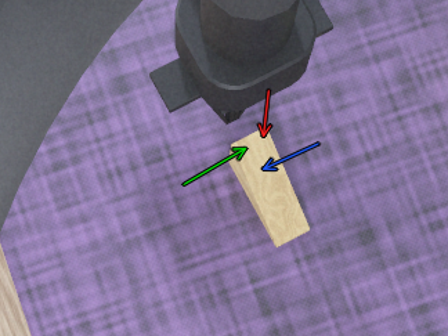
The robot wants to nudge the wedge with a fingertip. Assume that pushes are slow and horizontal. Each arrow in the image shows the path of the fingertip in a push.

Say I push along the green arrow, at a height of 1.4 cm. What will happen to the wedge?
It slides, and turns clockwise by about 30° (seen from above).

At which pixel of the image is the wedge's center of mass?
(263, 178)

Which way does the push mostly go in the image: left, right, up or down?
right

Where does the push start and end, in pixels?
From (183, 184) to (245, 148)
